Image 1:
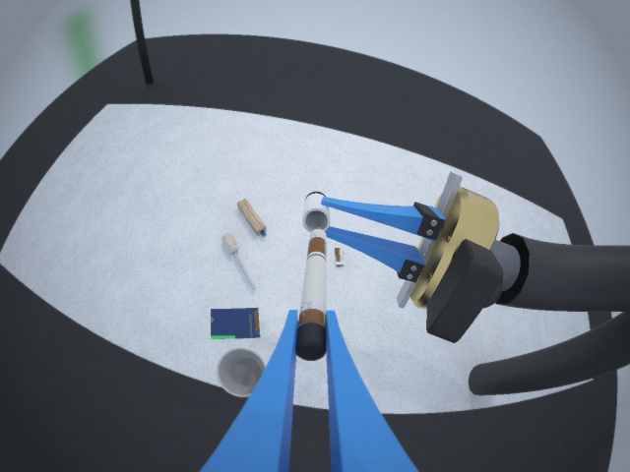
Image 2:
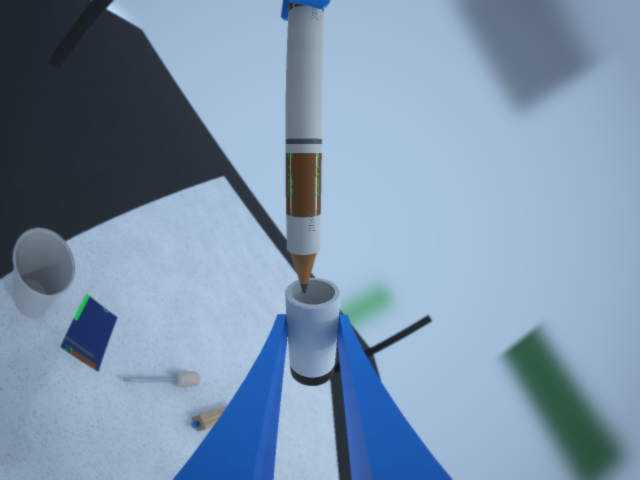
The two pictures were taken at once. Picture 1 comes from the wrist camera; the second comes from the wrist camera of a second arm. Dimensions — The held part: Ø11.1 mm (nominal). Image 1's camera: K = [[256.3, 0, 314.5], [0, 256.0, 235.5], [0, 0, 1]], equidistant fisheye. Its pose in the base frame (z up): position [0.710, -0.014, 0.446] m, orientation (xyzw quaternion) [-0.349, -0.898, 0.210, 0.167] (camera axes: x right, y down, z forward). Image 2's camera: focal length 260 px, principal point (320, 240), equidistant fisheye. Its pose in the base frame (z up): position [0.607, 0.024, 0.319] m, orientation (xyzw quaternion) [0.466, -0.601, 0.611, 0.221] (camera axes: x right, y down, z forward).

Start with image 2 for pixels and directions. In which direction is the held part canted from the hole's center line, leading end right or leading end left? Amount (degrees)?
0°
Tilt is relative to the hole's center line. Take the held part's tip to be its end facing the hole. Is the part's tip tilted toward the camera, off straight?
Yes.
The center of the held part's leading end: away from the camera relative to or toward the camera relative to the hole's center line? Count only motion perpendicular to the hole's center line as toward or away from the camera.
toward
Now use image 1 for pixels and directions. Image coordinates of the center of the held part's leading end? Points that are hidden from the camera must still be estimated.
(318, 226)
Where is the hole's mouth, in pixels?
(316, 221)
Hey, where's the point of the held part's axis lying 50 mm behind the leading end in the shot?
(316, 261)
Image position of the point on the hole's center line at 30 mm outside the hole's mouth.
(316, 239)
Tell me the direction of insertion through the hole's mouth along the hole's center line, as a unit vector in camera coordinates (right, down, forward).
[0.00, -0.42, 0.91]
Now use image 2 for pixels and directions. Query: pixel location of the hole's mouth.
(312, 291)
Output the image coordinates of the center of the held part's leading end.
(304, 292)
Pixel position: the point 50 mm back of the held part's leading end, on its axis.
(303, 146)
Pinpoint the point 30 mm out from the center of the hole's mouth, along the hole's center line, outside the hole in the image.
(314, 213)
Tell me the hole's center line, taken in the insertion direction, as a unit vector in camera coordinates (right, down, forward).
[-0.02, 0.92, 0.38]
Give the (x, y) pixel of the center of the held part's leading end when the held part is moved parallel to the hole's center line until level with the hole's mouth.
(304, 294)
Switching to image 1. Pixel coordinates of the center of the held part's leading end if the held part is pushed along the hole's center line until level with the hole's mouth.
(318, 225)
